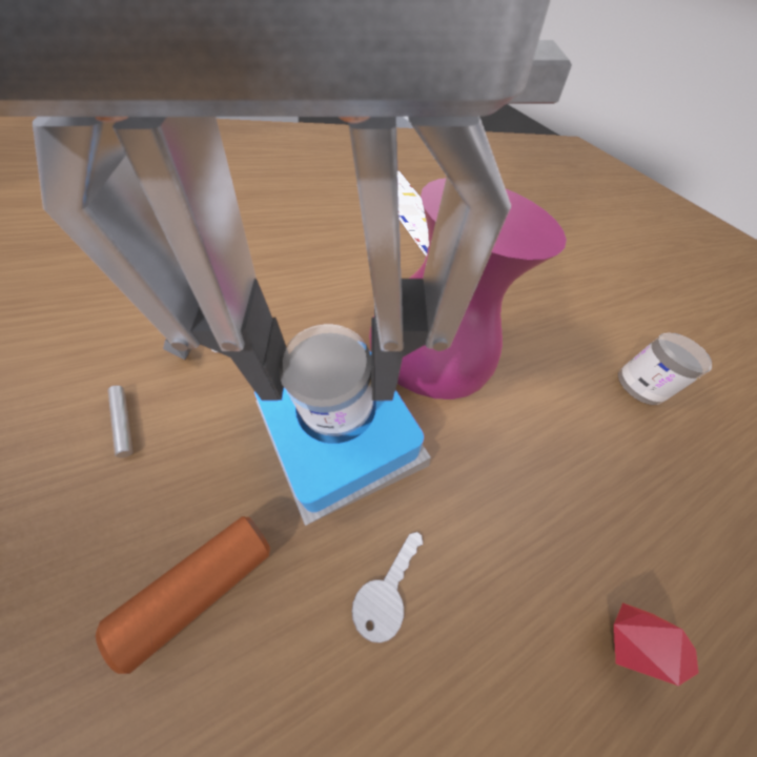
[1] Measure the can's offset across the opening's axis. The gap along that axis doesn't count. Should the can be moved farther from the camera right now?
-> No

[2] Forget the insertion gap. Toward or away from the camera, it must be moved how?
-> Toward the camera

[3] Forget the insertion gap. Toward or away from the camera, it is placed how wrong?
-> Too far away from the camera

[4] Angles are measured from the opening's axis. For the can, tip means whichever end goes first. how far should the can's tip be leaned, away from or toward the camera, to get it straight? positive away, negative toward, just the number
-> -7°

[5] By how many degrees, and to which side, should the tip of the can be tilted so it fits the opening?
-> 2° to the left

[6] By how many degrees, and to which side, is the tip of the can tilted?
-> 2° to the right
